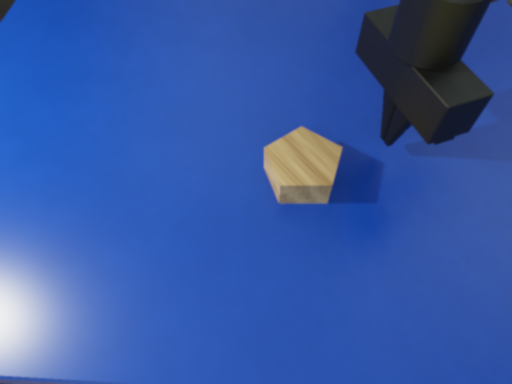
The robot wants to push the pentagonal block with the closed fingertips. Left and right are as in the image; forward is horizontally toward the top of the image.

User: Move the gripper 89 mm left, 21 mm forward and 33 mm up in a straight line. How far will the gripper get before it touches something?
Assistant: All the way
